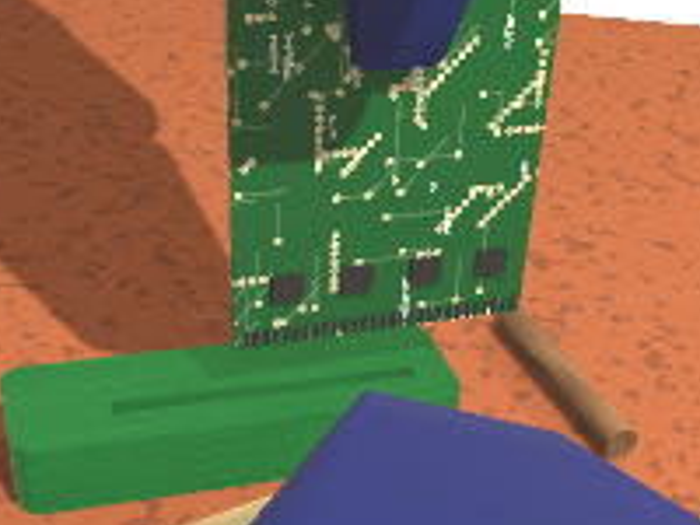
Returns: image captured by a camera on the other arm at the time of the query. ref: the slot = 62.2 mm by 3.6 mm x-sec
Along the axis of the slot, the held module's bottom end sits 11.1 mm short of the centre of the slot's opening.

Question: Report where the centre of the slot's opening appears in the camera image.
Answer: (267, 389)
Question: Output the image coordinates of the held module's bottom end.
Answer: (380, 328)
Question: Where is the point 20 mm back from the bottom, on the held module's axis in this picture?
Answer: (385, 237)
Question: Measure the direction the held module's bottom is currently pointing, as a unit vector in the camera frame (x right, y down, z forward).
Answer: [-0.06, 0.77, 0.64]
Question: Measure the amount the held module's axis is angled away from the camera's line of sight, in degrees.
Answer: 59
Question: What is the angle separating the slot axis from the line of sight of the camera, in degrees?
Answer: 56
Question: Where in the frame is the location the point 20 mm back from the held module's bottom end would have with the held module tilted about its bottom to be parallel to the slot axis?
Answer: (386, 237)
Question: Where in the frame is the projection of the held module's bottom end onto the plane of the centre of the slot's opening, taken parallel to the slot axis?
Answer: (376, 375)
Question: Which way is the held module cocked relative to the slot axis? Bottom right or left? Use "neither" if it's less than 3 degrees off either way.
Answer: neither
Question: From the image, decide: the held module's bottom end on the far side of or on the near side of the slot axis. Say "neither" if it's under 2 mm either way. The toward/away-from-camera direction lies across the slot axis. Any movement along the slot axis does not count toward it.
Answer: far side
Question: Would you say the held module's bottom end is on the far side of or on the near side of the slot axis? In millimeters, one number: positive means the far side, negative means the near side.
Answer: 7.1
